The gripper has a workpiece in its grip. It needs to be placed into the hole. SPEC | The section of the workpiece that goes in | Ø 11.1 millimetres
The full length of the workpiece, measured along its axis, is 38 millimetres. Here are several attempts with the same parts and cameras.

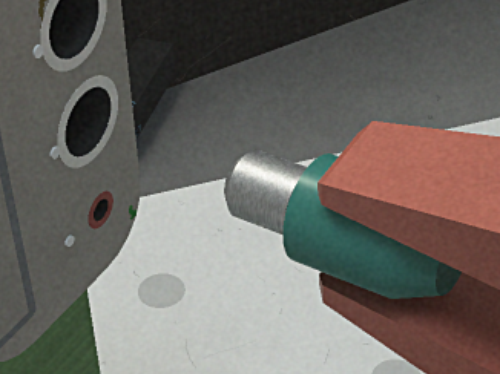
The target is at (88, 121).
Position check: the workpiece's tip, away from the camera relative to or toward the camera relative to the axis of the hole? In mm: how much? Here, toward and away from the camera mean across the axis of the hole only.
away, 6.3 mm

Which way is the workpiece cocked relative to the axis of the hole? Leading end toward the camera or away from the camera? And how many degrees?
away, 5°

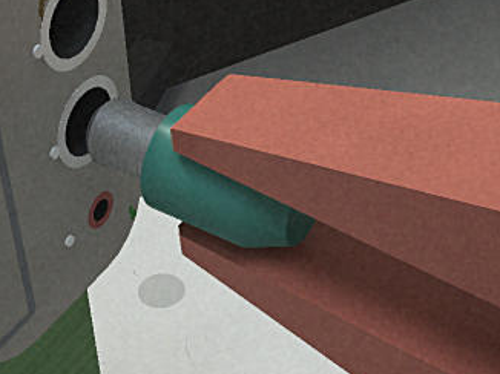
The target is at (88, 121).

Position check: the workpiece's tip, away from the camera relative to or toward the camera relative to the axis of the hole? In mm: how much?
0.0 mm

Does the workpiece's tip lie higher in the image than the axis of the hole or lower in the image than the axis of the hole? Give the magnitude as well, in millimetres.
0.0 mm

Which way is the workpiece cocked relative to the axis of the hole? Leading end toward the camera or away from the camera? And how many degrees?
0°

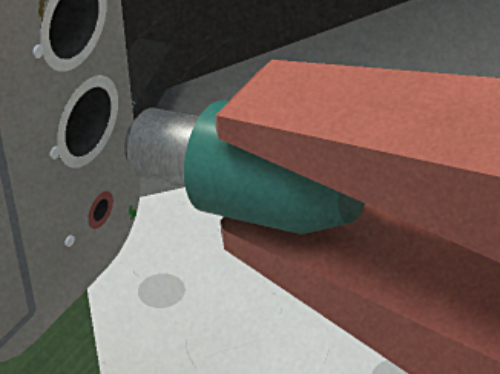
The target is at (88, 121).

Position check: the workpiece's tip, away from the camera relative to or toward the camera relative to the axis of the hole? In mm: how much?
away, 0.2 mm

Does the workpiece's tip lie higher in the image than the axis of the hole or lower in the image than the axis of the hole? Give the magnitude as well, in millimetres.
higher, 0.2 mm

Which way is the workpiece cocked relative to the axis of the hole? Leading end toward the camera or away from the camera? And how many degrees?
away, 4°

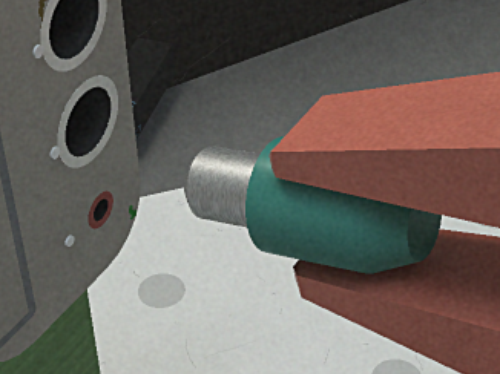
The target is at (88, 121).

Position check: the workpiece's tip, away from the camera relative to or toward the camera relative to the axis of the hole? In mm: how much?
toward, 1.8 mm

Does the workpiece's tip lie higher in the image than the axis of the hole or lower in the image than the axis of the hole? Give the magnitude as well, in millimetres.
lower, 2.0 mm

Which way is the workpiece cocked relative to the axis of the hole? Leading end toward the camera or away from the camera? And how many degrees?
away, 8°

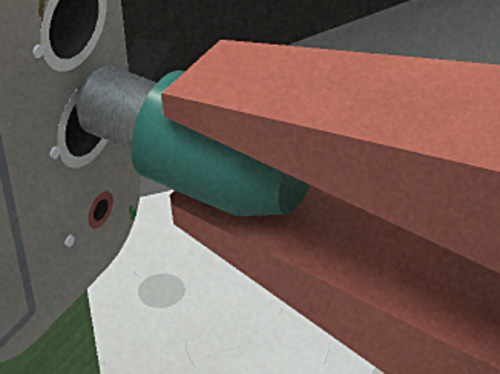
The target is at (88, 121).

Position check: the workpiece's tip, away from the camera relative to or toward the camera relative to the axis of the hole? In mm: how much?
toward, 3.6 mm

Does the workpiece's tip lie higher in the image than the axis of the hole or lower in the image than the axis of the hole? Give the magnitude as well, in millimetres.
higher, 4.1 mm

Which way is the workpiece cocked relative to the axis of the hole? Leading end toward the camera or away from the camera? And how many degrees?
0°

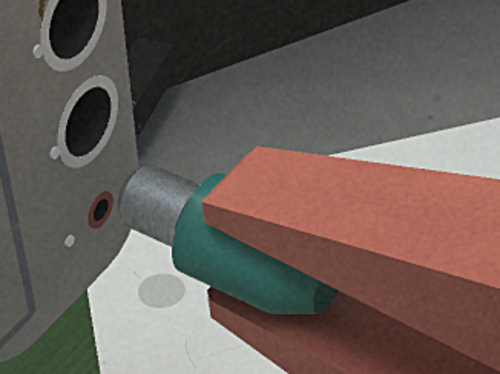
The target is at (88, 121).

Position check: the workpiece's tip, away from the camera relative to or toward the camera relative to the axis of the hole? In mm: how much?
away, 8.9 mm

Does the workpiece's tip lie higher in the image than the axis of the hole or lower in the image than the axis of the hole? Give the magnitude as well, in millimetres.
lower, 7.8 mm

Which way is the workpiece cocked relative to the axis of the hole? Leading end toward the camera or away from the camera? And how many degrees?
toward, 1°
